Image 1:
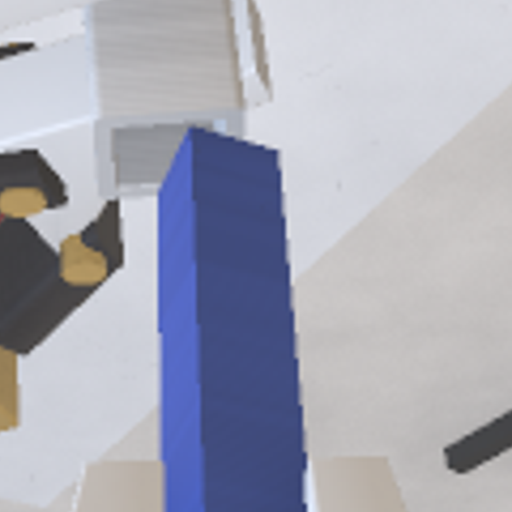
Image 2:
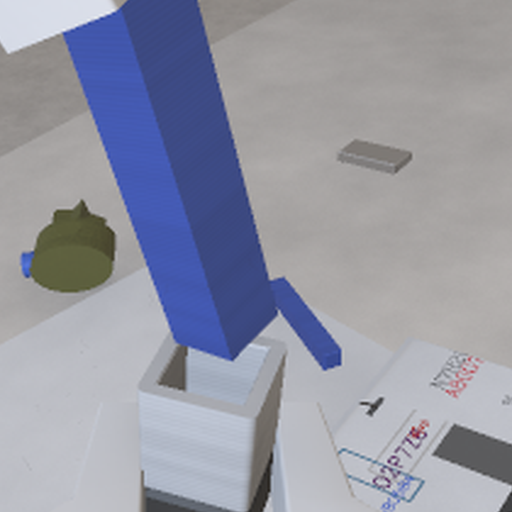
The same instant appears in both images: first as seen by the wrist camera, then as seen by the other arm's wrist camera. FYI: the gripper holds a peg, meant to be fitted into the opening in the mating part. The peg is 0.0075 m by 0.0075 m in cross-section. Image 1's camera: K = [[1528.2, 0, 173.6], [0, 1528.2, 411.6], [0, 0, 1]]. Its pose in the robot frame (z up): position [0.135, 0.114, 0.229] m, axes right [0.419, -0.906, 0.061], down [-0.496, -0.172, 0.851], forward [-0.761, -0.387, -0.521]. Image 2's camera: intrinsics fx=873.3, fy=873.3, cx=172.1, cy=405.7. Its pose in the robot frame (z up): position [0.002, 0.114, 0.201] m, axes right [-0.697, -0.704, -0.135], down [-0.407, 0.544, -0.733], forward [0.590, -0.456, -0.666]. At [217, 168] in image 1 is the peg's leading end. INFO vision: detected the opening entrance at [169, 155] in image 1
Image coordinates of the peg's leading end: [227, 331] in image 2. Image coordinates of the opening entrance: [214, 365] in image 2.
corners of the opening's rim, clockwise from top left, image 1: [115, 129], [224, 121], [220, 180], [118, 188]
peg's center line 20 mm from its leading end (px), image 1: [226, 354]
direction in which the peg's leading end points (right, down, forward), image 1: [-0.02, -0.77, 0.64]
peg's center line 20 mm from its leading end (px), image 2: [171, 150]
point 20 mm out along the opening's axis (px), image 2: [222, 180]
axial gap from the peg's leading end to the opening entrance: 1 mm
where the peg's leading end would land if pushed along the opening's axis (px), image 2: [226, 343]
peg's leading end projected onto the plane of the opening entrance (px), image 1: [215, 153]
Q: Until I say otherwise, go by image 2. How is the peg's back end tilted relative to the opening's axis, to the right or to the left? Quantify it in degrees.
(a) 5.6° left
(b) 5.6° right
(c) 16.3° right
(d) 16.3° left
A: d
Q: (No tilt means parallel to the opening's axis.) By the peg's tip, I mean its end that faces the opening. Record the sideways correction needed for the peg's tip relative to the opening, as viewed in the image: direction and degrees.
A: Left, 16.3°
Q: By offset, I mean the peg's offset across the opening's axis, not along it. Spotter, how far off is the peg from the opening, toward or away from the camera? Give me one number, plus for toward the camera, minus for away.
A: -4 mm
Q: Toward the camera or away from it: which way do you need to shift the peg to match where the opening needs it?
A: Toward
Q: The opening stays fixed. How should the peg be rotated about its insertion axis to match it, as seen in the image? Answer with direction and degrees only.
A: counterclockwise 21.2 degrees
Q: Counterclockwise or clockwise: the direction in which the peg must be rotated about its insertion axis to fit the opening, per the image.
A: counterclockwise
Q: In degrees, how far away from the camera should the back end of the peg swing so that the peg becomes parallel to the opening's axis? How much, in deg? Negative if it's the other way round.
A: -0.3
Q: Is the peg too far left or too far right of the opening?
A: right
